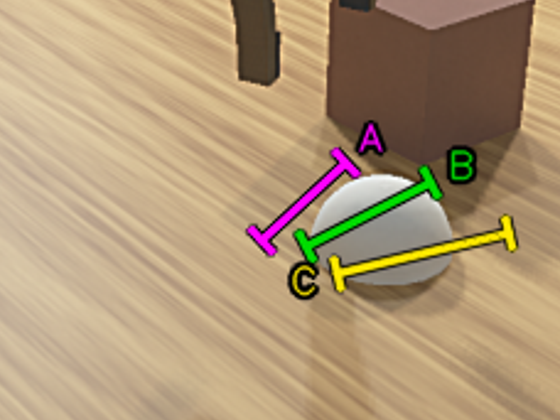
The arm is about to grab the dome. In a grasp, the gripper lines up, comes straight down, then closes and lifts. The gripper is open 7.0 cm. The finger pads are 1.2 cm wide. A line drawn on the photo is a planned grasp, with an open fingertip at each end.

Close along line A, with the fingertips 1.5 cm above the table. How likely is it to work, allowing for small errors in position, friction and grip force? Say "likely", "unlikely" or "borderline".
unlikely
